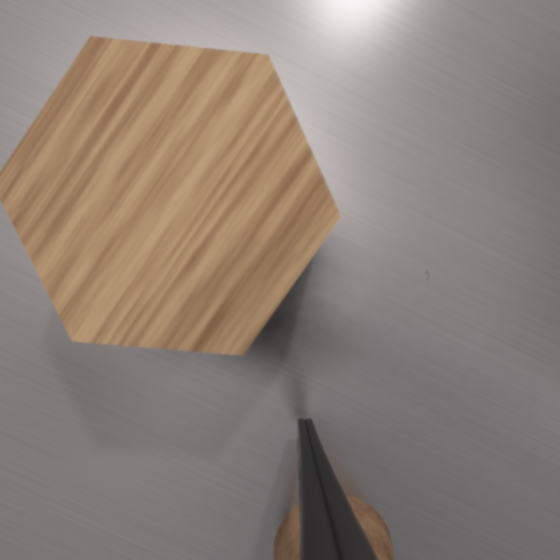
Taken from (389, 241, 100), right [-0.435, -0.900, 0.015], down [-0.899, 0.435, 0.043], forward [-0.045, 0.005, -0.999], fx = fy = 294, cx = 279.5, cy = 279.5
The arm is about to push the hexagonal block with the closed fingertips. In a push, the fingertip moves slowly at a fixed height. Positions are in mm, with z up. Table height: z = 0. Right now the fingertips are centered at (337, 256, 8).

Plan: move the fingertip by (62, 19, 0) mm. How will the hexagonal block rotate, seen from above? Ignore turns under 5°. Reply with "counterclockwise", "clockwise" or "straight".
clockwise

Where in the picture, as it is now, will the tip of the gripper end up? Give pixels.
(164, 283)

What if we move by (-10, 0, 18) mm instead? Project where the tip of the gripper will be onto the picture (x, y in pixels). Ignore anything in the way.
(328, 506)

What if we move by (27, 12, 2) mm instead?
(233, 377)
